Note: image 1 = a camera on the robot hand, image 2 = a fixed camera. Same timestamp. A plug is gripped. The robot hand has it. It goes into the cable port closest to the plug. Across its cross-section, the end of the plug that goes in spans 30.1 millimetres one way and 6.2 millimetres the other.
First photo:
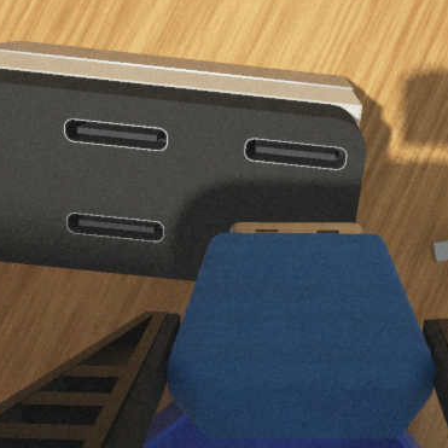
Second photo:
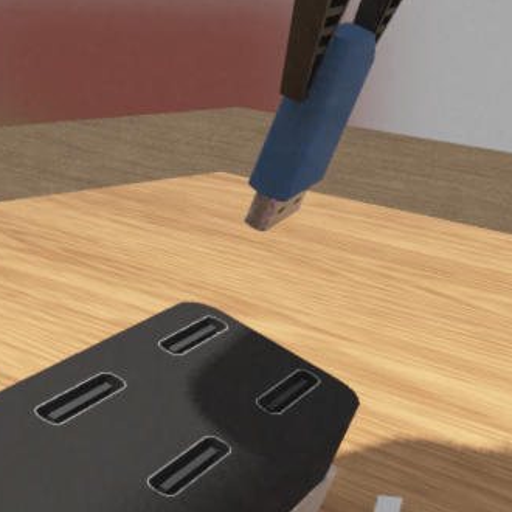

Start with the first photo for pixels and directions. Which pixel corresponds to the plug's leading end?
(296, 234)
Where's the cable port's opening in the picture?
(295, 154)
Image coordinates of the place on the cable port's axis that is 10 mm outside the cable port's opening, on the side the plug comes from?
(295, 164)
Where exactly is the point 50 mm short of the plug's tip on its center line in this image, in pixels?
(302, 408)
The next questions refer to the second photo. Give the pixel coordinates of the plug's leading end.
(272, 215)
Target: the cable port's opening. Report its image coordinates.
(194, 335)
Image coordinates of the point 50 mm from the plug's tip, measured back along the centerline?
(348, 35)
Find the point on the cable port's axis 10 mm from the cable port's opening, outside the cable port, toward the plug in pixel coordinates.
(206, 304)
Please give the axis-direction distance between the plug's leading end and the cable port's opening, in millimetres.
40.7 mm
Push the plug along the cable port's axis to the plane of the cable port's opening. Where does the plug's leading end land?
(218, 346)
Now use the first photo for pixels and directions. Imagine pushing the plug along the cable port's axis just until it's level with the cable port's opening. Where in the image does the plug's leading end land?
(297, 176)
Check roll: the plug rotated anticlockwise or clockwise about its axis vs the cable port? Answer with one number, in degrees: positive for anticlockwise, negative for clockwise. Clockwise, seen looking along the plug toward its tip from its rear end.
5.6
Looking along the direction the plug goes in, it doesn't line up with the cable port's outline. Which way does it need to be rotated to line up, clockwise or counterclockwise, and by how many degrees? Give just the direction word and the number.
clockwise 5.6
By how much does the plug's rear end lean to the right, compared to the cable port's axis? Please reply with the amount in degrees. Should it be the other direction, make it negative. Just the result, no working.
1.1
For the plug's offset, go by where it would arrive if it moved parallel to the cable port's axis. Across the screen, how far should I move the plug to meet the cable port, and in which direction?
0.7 mm to the left
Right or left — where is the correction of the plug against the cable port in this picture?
Left
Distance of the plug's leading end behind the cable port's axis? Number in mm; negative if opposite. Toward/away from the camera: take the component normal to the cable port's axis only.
7.2
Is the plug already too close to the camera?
No
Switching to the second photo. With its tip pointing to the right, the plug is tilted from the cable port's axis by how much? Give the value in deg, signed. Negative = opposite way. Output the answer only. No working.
-0.5
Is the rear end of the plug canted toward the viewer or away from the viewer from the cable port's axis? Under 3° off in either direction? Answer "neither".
neither
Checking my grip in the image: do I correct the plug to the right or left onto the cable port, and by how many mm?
Left, 7.2 mm
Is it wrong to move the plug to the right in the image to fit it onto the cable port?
Yes
